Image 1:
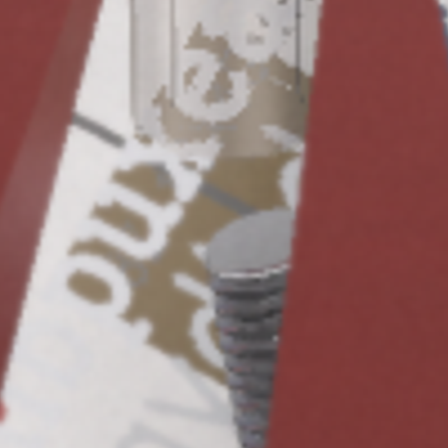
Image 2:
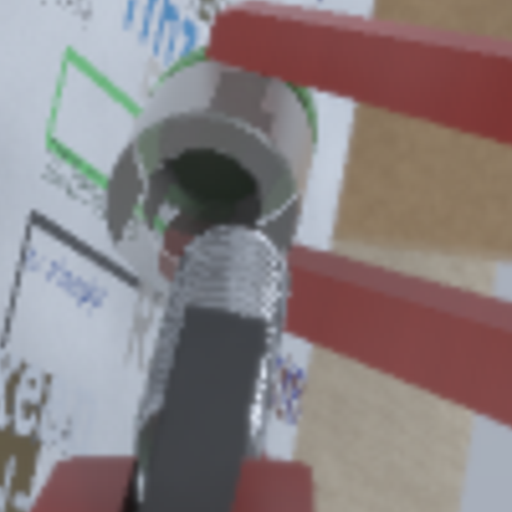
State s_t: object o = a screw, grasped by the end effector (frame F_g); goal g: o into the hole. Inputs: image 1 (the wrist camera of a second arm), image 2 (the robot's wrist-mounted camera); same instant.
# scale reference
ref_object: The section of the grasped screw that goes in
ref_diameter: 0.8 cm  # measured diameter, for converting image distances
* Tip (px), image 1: (262, 238)
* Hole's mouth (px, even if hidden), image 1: (237, 109)
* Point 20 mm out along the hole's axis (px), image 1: (240, 399)
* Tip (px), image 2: (233, 275)
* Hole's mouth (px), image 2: (201, 208)
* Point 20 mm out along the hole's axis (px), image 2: (167, 302)
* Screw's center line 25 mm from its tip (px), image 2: (188, 484)
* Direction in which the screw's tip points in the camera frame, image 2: [0.03, -0.31, 0.95]
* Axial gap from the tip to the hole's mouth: 6.9 mm
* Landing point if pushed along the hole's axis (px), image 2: (242, 243)
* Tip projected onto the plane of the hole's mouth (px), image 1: (261, 135)
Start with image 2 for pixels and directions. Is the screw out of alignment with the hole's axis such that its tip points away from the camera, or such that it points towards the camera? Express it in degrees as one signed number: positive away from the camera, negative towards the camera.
-10
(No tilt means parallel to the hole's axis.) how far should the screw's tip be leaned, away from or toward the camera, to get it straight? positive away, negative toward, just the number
+10°
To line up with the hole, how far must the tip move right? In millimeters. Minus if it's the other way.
-3.6
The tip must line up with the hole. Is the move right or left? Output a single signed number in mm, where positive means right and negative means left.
-3.6
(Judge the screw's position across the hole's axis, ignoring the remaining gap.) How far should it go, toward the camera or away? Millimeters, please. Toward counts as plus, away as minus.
+1.6 mm
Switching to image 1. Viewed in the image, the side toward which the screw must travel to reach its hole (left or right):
Left
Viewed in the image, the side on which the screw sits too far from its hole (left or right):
Right
